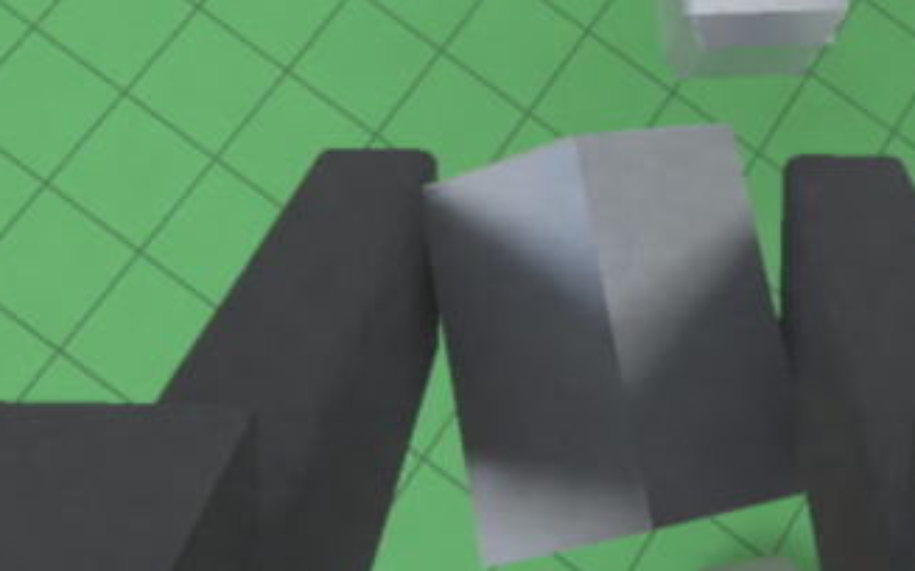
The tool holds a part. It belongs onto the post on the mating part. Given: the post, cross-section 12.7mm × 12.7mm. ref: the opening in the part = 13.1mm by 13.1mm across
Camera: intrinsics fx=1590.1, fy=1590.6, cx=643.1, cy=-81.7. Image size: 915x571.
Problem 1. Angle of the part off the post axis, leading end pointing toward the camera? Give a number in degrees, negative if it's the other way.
1.1
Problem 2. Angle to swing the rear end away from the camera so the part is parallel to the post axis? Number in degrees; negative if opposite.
-1.1
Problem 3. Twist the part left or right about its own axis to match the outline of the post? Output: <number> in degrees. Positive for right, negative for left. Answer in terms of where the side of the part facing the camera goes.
6.8
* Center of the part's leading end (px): (578, 172)
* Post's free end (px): (754, 61)
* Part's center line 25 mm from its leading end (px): (648, 514)
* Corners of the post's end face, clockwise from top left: (698, 44), (836, 39), (805, 77), (678, 82)
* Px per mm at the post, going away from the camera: 3.5
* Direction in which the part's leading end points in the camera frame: [-0.21, -0.92, 0.34]
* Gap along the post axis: 7 mm
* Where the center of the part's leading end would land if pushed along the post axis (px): (572, 78)
